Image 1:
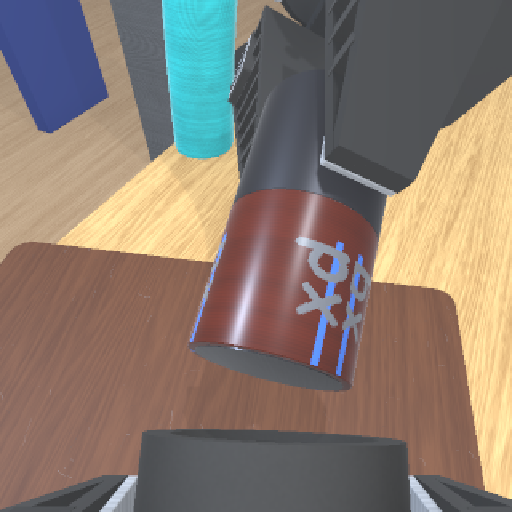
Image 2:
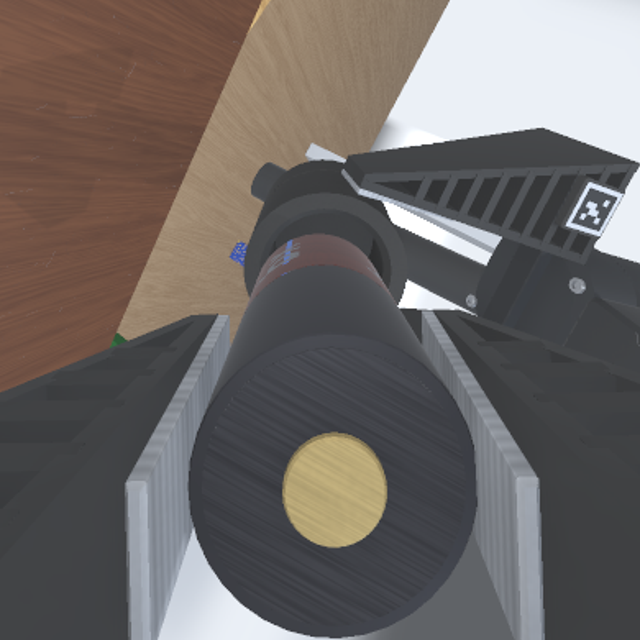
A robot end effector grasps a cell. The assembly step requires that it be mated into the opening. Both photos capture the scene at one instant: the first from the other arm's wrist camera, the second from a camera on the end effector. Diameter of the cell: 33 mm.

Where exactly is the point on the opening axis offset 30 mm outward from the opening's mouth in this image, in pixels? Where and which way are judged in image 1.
[278, 281]
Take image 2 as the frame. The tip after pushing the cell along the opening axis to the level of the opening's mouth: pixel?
[318, 274]
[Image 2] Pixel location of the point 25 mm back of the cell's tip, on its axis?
[322, 341]
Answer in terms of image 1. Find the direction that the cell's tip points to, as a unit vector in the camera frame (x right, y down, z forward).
[-0.24, 0.92, -0.31]
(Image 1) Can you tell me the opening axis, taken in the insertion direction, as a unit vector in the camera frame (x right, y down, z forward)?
[-0.04, 0.96, -0.27]
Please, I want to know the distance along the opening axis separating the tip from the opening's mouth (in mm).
12
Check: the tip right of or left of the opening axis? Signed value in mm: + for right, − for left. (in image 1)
-2
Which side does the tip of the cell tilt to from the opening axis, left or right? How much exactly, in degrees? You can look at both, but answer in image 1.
12 degrees left
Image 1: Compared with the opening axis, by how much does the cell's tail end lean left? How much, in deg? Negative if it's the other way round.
-12
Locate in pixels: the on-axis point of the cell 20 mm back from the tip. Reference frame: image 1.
[291, 279]
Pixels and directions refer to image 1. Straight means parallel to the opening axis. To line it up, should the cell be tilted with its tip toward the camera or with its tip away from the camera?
Tilt it 3° with its tip away from the camera.
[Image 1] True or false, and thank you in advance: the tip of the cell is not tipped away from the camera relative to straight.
True
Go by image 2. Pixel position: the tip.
[318, 298]
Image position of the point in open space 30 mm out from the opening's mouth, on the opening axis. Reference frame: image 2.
[327, 340]
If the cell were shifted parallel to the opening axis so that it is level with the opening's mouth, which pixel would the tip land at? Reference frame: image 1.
[265, 434]
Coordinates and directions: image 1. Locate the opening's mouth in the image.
[273, 435]
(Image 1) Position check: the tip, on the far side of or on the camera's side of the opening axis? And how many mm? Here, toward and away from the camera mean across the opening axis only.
2 mm to the far side
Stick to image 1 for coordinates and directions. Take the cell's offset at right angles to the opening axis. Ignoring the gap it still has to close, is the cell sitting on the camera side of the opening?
No
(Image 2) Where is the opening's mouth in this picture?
[325, 272]
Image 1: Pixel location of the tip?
[267, 370]
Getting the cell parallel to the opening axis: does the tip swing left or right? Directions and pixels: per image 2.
right
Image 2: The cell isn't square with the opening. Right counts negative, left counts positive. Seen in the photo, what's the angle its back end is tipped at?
-2°
